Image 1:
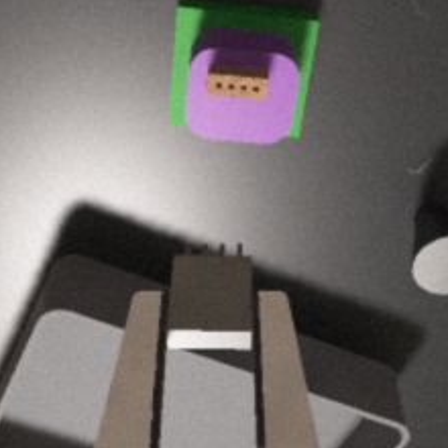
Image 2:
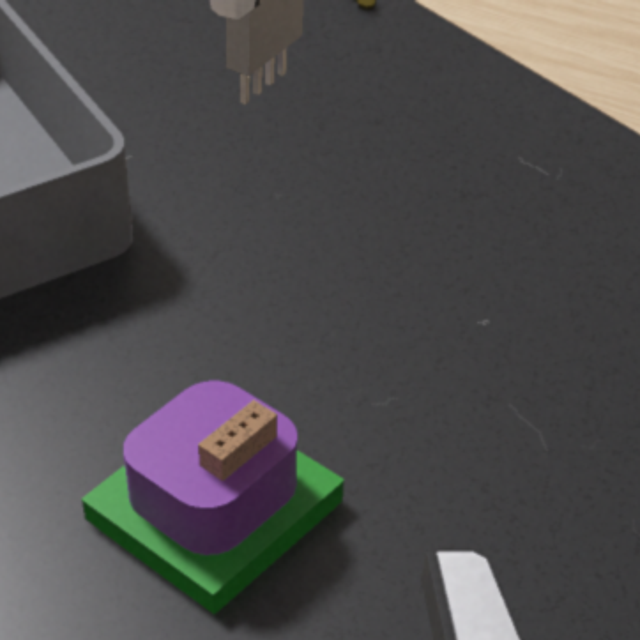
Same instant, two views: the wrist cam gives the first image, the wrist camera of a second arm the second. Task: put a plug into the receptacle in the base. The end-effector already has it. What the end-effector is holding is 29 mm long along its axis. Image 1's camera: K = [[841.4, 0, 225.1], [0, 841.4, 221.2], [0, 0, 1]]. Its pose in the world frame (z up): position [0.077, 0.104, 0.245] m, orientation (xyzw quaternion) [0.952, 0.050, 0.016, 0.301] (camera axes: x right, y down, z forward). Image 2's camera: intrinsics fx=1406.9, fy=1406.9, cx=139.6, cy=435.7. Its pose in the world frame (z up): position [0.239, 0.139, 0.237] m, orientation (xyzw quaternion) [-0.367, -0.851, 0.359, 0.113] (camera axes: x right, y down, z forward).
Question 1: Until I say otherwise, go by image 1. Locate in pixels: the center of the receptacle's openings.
(237, 87)

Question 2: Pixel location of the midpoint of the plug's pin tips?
(213, 245)

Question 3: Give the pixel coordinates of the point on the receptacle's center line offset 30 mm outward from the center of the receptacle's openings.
(239, 139)

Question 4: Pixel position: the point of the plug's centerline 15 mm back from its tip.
(211, 290)

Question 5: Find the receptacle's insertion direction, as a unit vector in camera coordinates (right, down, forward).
[0.00, -0.57, 0.82]

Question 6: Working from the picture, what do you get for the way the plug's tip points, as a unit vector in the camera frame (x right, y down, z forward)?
[0.01, -0.55, 0.83]

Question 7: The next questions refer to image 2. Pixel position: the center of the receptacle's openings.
(237, 429)

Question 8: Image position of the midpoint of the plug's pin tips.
(263, 87)

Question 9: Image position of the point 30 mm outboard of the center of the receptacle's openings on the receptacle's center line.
(234, 319)

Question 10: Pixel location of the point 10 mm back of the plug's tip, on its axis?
(264, 33)

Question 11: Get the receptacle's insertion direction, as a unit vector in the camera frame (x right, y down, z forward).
[0.07, 0.69, 0.72]

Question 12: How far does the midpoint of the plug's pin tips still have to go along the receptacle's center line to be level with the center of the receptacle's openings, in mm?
78.6 mm

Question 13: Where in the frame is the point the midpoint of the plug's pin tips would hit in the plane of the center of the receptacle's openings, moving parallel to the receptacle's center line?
(266, 418)

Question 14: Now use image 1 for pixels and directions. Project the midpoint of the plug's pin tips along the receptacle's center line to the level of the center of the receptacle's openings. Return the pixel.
(216, 77)

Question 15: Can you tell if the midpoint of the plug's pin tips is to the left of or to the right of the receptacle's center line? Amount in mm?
Left, 5.9 mm

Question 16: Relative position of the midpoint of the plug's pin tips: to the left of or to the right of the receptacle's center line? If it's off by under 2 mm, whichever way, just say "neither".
Left

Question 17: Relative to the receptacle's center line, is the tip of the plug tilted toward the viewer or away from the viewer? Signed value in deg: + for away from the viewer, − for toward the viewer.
+2

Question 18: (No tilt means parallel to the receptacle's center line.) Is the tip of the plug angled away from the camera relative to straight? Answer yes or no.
yes

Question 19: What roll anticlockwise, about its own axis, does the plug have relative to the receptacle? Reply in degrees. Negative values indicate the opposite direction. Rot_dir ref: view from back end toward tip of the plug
+6

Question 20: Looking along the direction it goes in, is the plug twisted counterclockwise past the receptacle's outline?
Yes.

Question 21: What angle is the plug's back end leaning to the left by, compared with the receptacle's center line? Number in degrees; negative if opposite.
+1

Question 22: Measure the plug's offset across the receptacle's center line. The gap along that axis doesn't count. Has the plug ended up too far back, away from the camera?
No

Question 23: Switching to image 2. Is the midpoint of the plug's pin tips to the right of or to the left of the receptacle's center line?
Right
